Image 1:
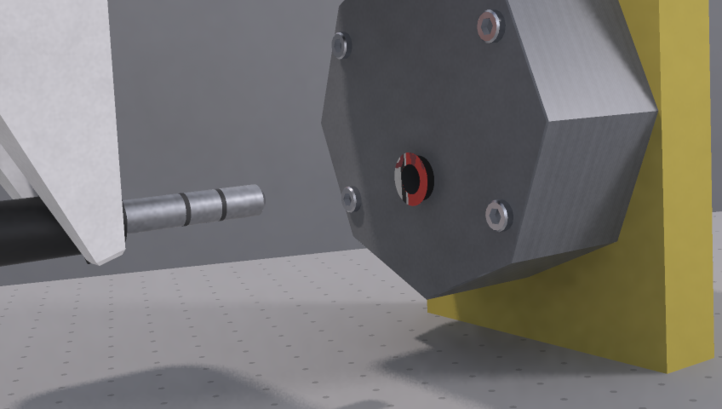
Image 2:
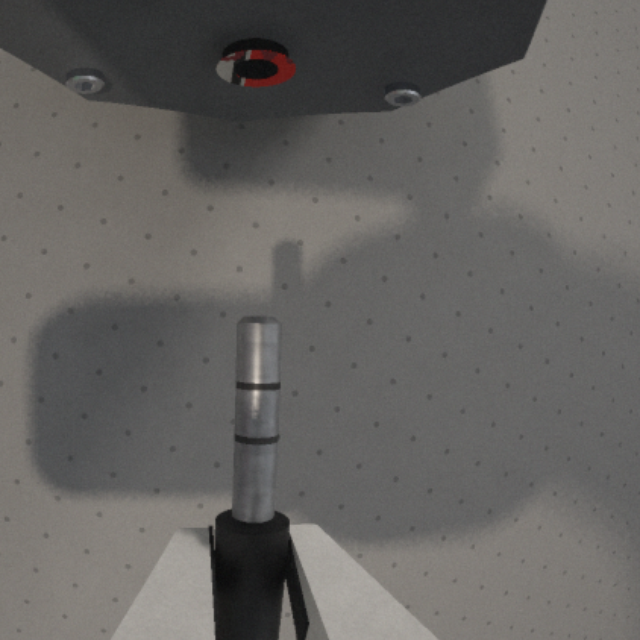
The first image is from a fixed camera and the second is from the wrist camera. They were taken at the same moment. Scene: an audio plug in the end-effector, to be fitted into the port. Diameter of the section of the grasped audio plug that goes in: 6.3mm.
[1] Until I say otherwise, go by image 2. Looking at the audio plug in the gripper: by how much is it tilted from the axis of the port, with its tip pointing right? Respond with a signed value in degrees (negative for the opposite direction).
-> 0
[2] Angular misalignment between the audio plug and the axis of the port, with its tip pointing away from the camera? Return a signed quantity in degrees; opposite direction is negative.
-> 0
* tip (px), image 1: [260, 199]
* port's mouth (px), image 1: [410, 179]
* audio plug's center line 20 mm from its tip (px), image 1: [166, 211]
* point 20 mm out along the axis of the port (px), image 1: [335, 189]
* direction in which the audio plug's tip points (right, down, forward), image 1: [0.82, -0.12, 0.56]
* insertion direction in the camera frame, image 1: [0.82, -0.12, 0.56]
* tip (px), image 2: [259, 316]
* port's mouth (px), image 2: [256, 69]
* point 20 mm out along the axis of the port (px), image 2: [259, 190]
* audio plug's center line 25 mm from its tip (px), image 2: [254, 489]
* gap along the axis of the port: 38.0 mm
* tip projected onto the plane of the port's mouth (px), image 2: [255, 69]
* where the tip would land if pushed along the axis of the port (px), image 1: [410, 179]
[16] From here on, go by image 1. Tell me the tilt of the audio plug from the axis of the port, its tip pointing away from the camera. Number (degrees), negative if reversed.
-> 0
